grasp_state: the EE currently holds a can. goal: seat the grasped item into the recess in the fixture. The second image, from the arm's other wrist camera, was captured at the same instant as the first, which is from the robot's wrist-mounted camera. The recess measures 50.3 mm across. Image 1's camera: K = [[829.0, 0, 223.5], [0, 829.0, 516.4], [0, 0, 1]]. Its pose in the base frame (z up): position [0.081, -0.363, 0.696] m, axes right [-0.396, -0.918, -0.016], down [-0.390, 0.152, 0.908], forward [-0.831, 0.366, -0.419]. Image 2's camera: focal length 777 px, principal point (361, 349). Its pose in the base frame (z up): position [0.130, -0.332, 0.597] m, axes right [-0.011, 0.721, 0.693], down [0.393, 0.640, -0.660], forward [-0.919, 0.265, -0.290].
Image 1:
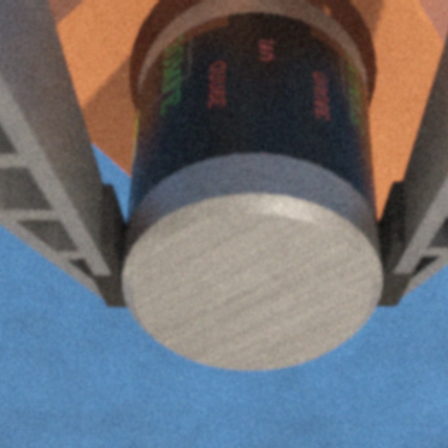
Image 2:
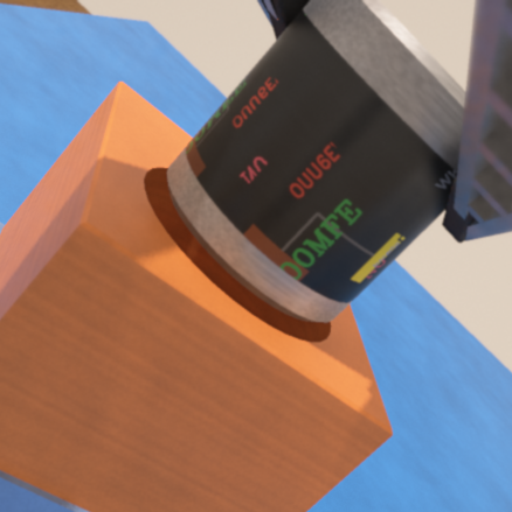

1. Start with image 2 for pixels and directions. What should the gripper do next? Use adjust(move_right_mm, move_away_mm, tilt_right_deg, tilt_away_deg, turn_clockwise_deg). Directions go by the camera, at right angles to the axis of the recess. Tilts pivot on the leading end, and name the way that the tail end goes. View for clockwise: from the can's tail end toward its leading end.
adjust(-0.3, -0.9, 0, 0, 0)
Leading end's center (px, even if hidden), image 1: (252, 96)
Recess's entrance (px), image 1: (252, 86)
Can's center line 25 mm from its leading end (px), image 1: (251, 187)
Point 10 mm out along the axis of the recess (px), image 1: (252, 121)
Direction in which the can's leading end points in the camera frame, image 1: [0.02, -0.91, 0.42]
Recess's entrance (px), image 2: (243, 253)
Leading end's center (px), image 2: (250, 247)
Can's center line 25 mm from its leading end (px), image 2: (331, 161)
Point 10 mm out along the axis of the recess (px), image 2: (275, 219)
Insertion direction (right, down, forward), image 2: [-0.69, 0.66, 0.29]
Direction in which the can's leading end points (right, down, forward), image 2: [-0.69, 0.66, 0.29]
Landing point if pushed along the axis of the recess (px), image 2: (245, 253)
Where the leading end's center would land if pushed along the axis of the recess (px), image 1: (252, 90)
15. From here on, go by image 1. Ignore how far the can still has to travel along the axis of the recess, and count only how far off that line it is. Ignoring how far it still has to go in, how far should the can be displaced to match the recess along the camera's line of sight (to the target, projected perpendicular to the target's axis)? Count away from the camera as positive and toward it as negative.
-1.0 mm
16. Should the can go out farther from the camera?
No
